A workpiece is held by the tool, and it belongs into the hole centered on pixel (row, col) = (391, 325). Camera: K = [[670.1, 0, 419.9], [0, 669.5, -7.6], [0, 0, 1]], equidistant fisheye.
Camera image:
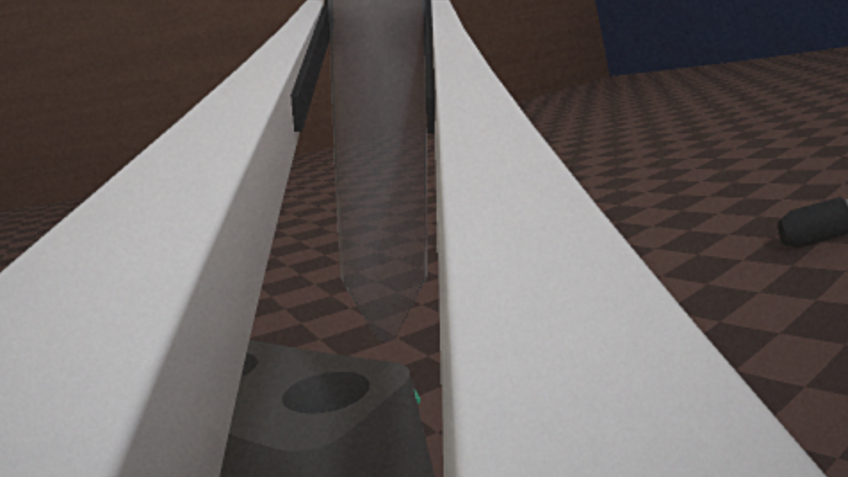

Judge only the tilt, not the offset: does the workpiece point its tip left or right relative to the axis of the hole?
left
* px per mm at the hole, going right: 4.6
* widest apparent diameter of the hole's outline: 89 px
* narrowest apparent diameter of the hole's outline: 39 px
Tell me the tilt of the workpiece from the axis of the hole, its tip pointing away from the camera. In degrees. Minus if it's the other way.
13
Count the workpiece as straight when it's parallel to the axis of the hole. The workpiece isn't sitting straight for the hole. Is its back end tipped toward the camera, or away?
Toward
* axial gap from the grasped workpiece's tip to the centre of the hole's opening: 16 mm
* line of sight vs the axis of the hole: 63°
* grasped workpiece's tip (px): [386, 335]
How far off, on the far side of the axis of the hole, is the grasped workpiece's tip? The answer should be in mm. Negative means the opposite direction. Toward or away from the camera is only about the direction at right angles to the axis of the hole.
-14
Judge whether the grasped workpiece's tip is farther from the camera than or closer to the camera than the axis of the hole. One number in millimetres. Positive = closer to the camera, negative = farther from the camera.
14
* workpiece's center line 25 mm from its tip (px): [382, 222]
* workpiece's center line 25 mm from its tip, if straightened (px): [360, 215]
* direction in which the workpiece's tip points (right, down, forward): [0.01, 1.00, 0.10]
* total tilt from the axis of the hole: 15°
